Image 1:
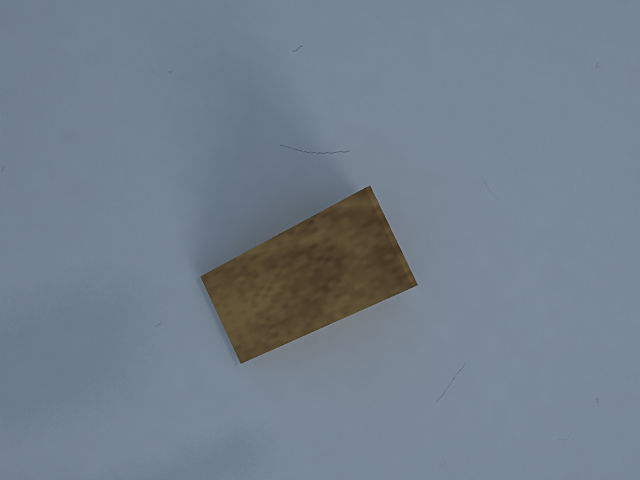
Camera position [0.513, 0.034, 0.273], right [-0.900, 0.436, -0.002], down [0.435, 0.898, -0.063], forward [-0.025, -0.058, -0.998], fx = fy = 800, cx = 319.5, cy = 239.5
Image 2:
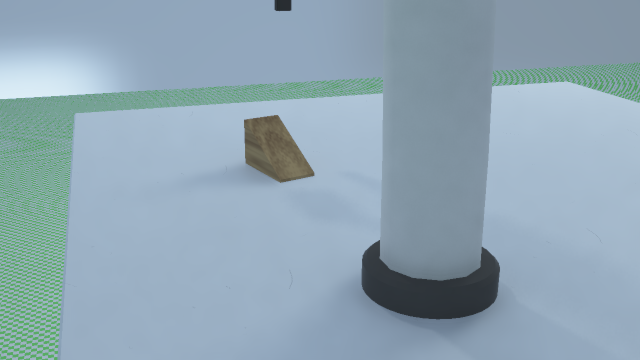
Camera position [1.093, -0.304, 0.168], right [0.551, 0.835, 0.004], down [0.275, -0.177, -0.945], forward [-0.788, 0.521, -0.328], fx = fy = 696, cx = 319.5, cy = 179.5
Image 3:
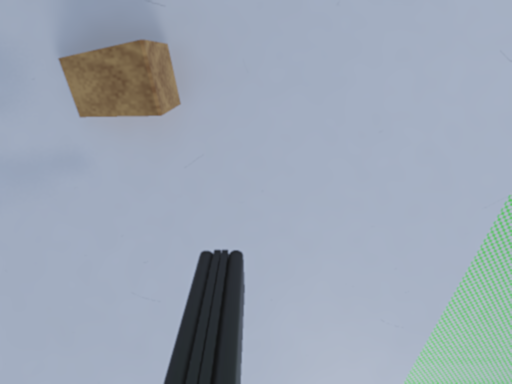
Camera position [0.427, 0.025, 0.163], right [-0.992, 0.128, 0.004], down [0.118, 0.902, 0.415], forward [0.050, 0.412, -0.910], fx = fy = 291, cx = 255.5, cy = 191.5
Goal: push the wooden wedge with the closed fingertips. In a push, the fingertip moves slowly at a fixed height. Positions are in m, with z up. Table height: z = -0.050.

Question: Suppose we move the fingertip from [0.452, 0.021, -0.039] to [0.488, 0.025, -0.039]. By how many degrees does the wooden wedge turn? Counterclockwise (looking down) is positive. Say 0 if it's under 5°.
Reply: 0
